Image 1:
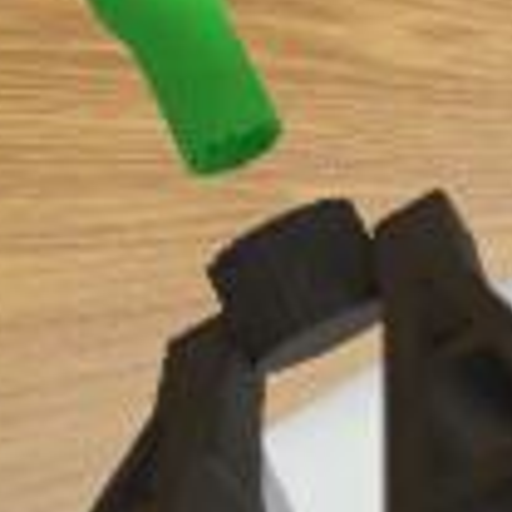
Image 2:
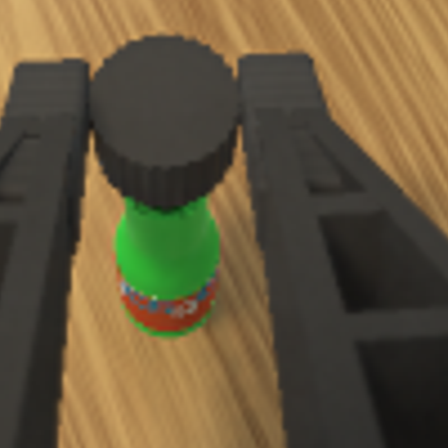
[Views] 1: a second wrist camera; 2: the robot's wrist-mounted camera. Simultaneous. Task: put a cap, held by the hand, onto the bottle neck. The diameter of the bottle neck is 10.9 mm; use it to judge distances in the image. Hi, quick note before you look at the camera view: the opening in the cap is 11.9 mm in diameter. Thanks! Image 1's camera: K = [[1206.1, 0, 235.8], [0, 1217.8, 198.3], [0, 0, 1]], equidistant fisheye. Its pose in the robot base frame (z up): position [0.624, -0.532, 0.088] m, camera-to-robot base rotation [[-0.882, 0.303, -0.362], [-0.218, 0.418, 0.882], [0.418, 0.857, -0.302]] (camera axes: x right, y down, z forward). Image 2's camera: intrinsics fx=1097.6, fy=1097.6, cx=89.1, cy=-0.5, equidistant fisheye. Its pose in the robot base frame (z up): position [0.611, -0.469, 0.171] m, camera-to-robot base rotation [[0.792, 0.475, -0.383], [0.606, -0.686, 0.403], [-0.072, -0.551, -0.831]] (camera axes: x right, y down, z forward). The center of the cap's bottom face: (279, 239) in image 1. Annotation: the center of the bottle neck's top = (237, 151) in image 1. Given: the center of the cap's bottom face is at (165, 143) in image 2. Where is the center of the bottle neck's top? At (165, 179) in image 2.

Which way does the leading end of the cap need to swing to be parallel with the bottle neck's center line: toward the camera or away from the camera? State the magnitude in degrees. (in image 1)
0°
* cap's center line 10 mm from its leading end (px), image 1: (323, 327)
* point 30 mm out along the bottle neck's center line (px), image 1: (366, 414)
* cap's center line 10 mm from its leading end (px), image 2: (164, 103)
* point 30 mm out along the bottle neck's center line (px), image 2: (162, 57)
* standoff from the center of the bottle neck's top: 10 mm
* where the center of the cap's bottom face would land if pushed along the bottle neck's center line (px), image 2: (166, 180)
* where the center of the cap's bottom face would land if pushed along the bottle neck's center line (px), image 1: (236, 151)
